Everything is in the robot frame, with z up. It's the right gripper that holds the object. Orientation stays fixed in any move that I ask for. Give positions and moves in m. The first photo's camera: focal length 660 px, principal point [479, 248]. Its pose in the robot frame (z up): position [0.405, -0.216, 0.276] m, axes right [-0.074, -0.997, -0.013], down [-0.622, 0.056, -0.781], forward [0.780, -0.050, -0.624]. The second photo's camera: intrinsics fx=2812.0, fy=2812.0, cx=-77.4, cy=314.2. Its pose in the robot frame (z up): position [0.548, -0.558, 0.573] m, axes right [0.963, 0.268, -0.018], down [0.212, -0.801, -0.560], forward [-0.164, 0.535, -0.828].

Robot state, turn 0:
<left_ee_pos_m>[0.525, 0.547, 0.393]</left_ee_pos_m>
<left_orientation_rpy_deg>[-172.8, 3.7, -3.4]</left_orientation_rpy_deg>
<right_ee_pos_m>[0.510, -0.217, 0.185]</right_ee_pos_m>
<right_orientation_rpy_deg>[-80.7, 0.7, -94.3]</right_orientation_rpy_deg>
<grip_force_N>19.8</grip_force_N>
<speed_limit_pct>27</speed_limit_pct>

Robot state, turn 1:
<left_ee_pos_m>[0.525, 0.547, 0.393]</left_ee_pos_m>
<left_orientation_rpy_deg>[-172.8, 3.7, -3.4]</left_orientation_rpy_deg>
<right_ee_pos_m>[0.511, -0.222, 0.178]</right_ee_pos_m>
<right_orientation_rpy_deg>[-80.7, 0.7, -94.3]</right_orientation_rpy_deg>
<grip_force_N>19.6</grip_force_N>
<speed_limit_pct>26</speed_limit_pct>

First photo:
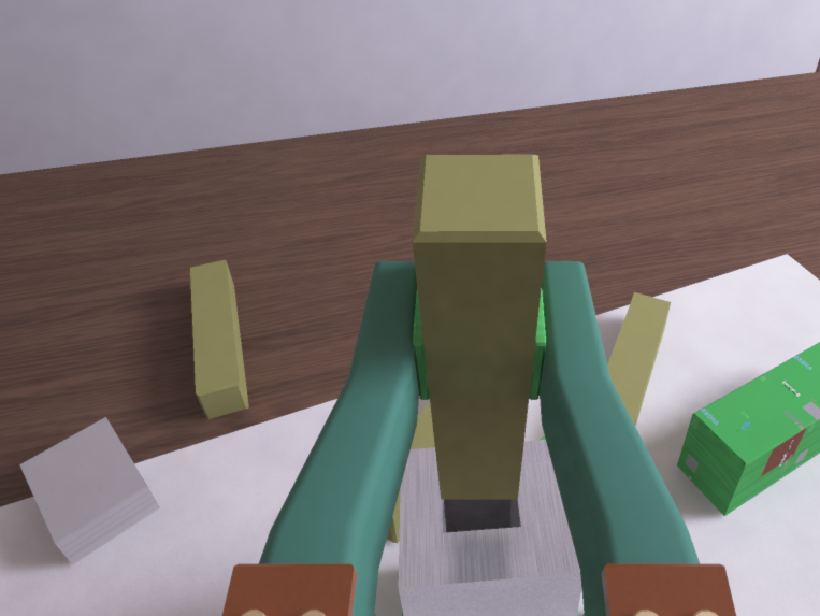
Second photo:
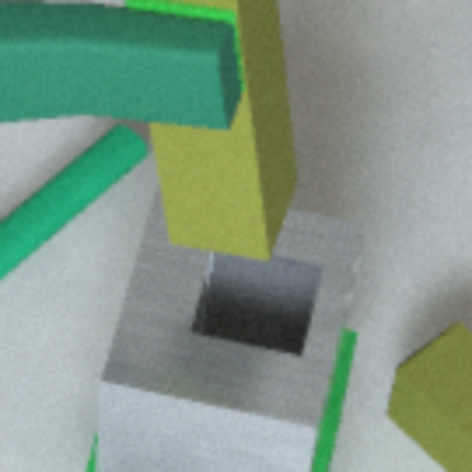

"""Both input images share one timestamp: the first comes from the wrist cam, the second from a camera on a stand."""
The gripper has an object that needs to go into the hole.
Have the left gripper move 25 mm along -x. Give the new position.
[0.500, 0.547, 0.393]
